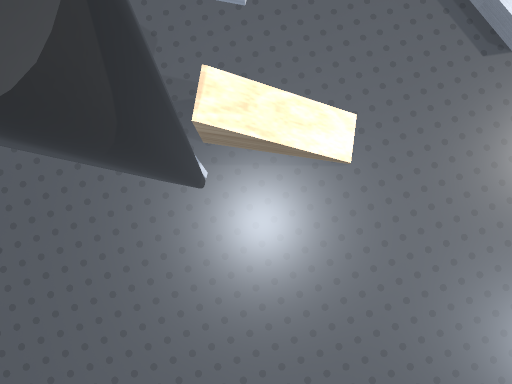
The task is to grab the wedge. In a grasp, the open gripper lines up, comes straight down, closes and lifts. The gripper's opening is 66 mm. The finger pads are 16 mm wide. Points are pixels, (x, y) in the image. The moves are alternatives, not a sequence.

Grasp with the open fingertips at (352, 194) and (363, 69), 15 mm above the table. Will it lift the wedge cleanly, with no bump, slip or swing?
No

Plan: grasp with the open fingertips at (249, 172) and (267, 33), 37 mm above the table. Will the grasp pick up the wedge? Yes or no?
No

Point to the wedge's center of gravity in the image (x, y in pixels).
(259, 118)

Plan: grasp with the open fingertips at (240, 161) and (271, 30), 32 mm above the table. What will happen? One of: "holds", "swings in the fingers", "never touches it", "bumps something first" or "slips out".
never touches it

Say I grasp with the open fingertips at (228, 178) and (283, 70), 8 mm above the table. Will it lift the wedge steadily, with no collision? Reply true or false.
true

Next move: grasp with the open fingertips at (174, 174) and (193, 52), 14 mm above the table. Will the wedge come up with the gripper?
No

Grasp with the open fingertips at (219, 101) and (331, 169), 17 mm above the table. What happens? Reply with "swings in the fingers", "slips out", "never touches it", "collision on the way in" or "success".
collision on the way in

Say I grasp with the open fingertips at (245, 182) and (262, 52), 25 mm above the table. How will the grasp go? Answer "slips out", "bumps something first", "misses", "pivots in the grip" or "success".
success

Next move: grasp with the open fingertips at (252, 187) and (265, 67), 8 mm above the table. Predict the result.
It's held firmly, and lifts cleanly.

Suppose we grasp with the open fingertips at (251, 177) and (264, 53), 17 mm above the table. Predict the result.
It's held firmly, and lifts cleanly.

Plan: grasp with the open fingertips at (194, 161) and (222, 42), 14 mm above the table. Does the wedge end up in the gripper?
Yes.

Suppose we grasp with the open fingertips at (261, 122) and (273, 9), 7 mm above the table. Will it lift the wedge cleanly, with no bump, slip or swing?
No
